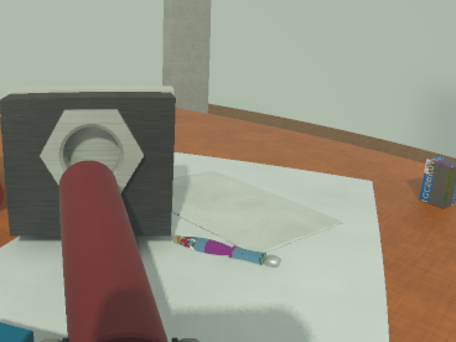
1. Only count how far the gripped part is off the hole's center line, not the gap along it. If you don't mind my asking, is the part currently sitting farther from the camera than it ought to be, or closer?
farther

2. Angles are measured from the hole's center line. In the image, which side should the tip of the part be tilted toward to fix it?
Right

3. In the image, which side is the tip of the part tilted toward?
Left

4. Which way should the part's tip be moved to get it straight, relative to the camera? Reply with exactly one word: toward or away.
away

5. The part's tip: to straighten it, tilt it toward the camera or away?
Away, by 4°.

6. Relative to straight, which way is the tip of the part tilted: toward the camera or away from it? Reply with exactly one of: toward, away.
toward
